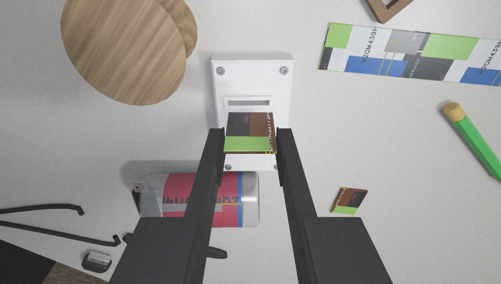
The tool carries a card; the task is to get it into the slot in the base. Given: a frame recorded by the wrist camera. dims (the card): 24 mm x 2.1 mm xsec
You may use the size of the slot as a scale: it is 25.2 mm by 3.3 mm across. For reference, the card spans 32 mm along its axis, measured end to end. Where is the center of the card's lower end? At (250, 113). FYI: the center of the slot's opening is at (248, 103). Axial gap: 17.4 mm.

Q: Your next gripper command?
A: Tilt the card's rear end 4.6° to the near side, pivoting on its leading end. Move the card 0.0014 m left and 0.0023 m to the far side. Then push it straight in.
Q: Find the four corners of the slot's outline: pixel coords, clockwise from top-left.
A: (227, 100), (269, 100), (268, 105), (227, 105)
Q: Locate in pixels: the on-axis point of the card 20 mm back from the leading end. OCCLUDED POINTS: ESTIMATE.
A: (250, 135)
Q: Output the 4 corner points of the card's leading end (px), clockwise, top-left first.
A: (228, 111), (272, 111), (272, 115), (228, 115)
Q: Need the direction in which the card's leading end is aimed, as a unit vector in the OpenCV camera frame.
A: [0.00, -0.64, 0.77]
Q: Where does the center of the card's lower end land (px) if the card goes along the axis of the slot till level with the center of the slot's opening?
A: (250, 99)
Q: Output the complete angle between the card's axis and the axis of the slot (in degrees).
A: 4.6
